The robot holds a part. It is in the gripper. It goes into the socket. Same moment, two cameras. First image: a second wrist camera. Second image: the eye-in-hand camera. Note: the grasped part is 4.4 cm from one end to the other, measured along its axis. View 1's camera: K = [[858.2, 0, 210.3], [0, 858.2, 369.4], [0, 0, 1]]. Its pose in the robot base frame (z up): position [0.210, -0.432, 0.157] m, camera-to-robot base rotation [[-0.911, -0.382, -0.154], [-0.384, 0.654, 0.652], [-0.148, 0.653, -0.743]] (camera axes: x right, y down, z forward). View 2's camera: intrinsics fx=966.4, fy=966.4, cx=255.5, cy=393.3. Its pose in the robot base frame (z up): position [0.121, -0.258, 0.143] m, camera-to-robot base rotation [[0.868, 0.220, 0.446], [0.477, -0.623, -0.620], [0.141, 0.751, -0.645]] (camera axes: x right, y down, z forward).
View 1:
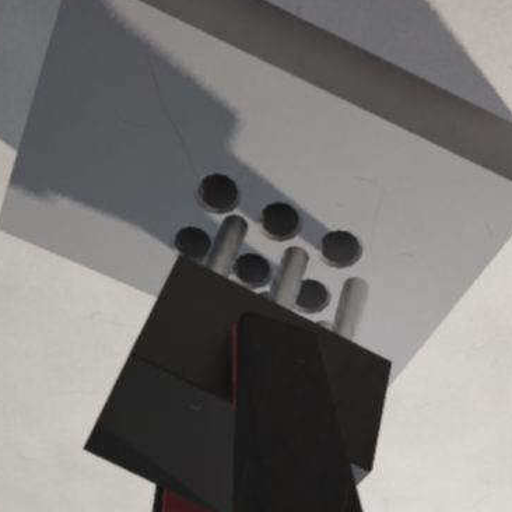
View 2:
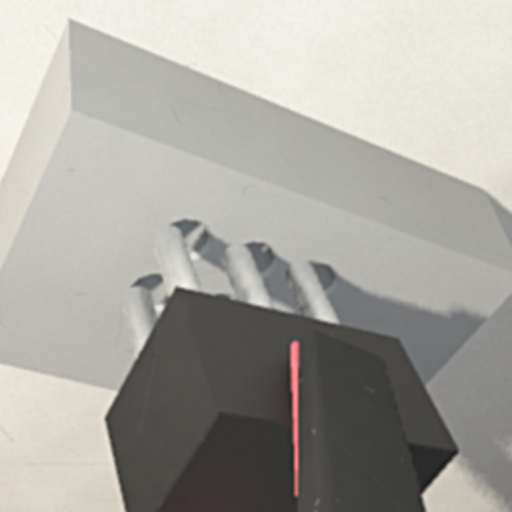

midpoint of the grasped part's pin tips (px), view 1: (281, 279)
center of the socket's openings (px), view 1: (264, 246)
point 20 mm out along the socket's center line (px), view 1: (252, 313)
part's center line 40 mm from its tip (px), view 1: (225, 441)
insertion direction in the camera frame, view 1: [0.15, -0.65, 0.74]
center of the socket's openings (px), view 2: (236, 287)
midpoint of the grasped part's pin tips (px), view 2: (219, 285)
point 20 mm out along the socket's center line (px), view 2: (252, 376)
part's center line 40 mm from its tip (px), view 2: (291, 476)
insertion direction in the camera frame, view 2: [-0.14, -0.75, 0.64]
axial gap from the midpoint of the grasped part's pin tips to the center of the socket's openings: 3.9 mm
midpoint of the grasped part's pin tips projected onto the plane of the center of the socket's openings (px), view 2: (216, 268)
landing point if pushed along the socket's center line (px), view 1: (283, 267)
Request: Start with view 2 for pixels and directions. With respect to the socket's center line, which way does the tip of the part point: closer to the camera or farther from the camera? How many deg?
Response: farther, 1.4°
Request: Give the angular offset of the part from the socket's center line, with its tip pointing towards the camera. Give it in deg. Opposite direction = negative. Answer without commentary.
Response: -1.4
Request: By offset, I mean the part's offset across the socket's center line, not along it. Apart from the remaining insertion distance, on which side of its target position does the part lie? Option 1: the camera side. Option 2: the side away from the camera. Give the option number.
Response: 1
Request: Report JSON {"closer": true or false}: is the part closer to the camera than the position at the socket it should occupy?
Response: {"closer": true}
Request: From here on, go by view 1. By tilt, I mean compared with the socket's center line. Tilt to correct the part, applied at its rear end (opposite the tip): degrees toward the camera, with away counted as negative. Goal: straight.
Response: 3.6°
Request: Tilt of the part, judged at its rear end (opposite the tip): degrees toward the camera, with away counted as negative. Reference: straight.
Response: -3.6°
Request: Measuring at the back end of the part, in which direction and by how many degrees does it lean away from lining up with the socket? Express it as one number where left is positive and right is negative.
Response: +6.7°
